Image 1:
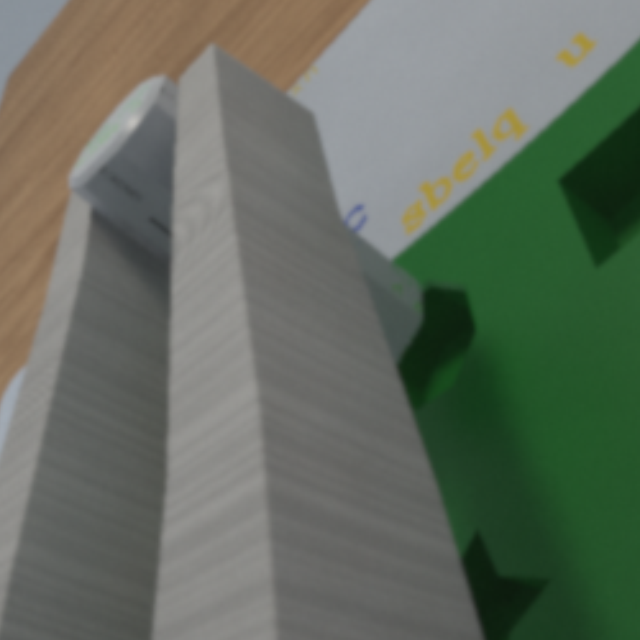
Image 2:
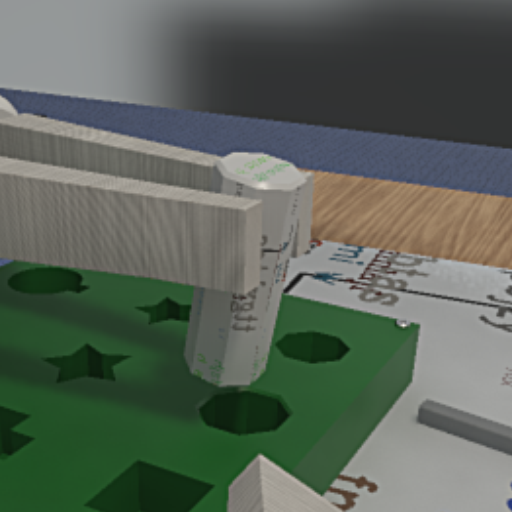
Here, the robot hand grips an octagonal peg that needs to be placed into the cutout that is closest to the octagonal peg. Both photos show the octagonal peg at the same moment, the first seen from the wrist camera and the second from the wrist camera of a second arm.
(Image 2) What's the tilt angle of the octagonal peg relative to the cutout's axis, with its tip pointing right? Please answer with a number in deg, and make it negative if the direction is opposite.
-8

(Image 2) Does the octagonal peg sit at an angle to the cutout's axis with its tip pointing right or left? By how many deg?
8° left

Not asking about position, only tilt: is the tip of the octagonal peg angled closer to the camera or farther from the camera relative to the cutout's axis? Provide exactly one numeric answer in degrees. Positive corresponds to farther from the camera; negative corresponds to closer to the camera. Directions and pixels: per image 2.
+6

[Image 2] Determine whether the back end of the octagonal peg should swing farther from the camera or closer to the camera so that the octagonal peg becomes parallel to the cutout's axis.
farther
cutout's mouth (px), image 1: x=417, y=346
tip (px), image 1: x=379, y=338
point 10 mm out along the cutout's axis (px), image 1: x=383, y=327
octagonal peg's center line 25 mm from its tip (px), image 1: x=282, y=264
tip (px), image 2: x=223, y=366
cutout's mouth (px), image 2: x=243, y=409
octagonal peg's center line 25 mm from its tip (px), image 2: x=236, y=296
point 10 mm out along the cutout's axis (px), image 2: x=244, y=382
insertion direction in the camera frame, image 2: [-0.03, 0.87, 0.49]
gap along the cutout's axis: 14.5 mm
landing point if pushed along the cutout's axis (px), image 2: x=222, y=406
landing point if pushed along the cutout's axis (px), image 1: x=429, y=366

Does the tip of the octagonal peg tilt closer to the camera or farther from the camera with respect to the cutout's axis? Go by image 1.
closer

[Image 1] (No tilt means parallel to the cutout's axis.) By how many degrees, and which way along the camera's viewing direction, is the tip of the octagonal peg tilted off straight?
7° toward the camera
